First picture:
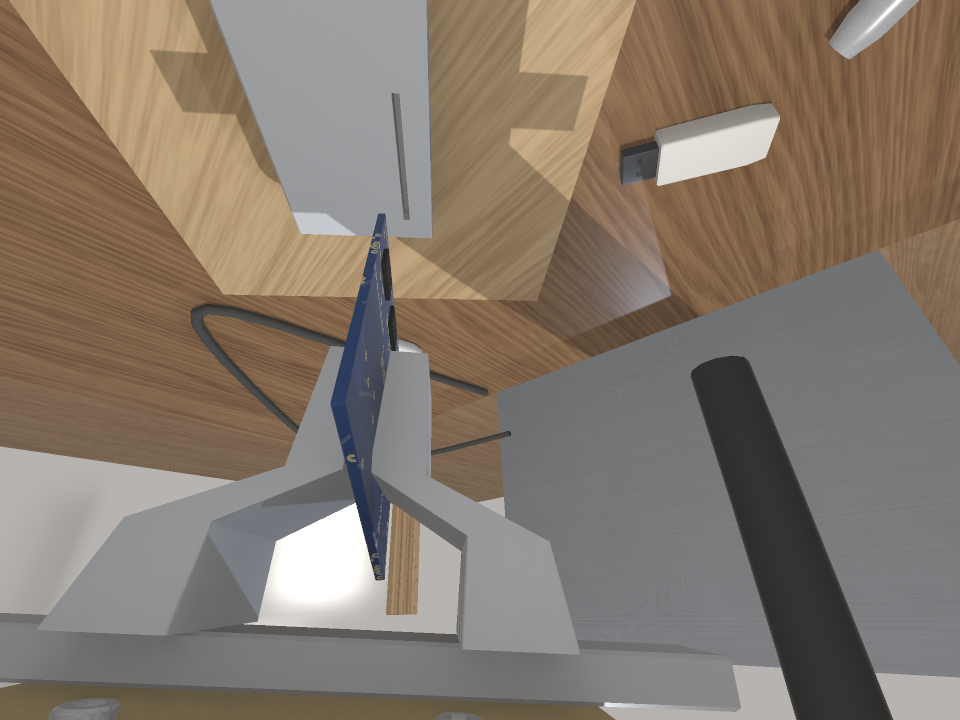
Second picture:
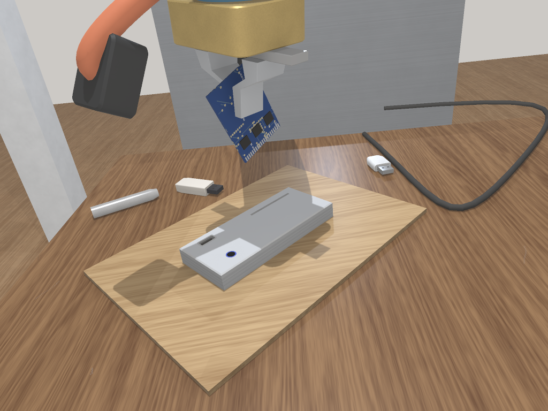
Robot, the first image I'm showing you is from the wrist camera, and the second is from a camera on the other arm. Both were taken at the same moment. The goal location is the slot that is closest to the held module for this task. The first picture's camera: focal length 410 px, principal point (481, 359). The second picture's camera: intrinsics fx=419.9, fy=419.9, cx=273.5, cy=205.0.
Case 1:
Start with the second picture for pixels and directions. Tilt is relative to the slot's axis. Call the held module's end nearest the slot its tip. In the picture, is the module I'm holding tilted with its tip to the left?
No
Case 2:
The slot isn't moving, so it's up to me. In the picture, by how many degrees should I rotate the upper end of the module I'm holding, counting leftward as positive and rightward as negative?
-17.8°
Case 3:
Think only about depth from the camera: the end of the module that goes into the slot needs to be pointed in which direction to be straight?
Toward the camera
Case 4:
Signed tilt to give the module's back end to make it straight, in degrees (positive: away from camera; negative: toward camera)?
+13.2°
